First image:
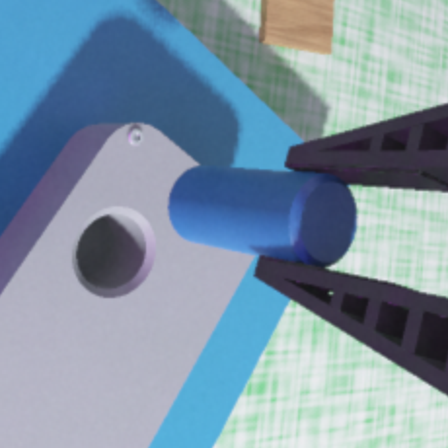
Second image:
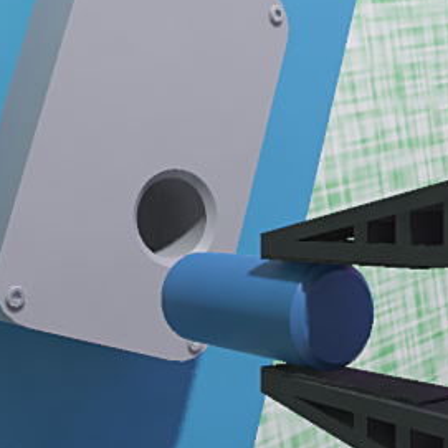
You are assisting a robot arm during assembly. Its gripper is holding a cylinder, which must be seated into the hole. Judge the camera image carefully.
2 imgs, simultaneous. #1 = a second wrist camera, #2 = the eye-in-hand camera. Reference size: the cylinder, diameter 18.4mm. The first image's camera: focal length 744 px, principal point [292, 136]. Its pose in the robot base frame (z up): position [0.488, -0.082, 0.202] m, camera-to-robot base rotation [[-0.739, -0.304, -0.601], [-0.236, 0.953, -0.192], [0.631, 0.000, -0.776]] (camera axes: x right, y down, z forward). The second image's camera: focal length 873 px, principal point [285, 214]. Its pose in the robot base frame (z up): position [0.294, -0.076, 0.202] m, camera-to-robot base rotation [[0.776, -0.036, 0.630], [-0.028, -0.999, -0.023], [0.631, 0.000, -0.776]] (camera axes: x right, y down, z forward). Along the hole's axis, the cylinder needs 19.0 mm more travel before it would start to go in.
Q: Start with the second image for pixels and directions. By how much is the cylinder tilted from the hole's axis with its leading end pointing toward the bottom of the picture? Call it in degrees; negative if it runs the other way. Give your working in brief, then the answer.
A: Leading end at [196, 295]
30 mm back along its center line: [283, 308]
If it were straight, that would be at [288, 307]
The difference has a component of 0.8 px toward the bottom of the picture
At about 5.58 px/mm, that's 0.8 / 5.58 = 0.1 mm
Its rear end leans asin(0.1 / 30) = 0° that way
So: 0

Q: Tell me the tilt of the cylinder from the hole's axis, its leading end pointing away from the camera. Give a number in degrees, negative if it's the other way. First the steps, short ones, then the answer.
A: If it were straight, the cylinder would be seen about 34° from end-on
It's seen about 32° from end-on
Its rear end leans 34 - 32 = 2° nearer to the camera, so its leading end points further from the camera
So: 2

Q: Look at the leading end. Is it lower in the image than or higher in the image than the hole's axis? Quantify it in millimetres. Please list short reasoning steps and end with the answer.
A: Leading end at [196, 295], hole at [176, 218]
Gap along the axis ≈ 19.0 mm
Pushed straight in, it lands at [149, 289]
Its miss has a component of 73.2 px toward the bottom of the picture
Scale that way ≈ 4.42 px/mm
Offset = 73.2 / 4.42 = 16.6 mm
So: 16.6 mm lower

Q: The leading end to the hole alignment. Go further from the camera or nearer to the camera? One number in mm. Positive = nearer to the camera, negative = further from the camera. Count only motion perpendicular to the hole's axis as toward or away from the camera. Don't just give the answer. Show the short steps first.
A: The second image: leading end at [196, 295], hole at [176, 218]
The first image: leading end at [197, 203], hole at [115, 252]
Let g be the gap along the axis, d the offset away from the second image's camera, and s the offset downward in the second image
s ≈ 16.5 mm
In the second image it looks 4.2 mm out along the axis: 0.53 g + 0.85 d - 0.07 s = 4.2
In the first image it looks 15.0 mm out along the axis: 0.46 g - 0.89 d + 0.08 s = 15.0
Solving: g = 19.0 mm, d = -5.5 mm
So: -5.5
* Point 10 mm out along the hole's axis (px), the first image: [134, 257]
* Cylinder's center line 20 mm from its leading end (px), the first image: [249, 210]
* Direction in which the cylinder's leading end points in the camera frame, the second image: [-0.60, 0.00, 0.80]
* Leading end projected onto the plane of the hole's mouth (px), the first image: [158, 198]

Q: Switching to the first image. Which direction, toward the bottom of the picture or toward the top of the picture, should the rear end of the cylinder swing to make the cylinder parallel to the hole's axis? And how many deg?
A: 0 degrees

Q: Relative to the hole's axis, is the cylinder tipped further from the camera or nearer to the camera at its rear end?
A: Further
